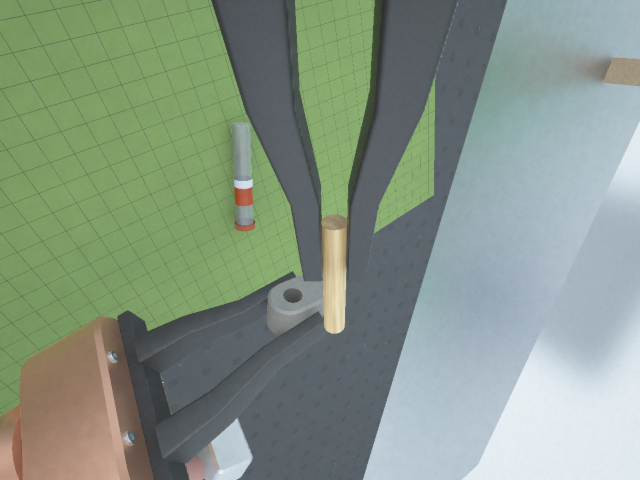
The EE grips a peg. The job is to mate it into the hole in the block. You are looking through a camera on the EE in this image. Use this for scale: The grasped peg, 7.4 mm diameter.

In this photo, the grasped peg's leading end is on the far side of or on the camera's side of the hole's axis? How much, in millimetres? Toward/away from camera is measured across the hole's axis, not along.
camera's side, 17.2 mm

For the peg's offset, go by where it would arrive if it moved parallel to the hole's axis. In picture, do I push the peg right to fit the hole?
No

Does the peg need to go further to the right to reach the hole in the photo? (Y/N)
N

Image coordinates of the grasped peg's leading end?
[334, 325]

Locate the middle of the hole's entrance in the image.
[292, 295]

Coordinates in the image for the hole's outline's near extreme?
[291, 302]

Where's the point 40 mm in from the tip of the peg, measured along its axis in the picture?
[334, 238]

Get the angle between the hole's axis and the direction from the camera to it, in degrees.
41°

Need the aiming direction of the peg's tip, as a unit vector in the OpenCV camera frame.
[0.01, 0.76, 0.65]

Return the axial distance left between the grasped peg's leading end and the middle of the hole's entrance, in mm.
7.6 mm

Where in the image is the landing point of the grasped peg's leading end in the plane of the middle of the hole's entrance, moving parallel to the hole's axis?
[331, 337]

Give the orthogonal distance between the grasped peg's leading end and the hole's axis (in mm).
24.6 mm
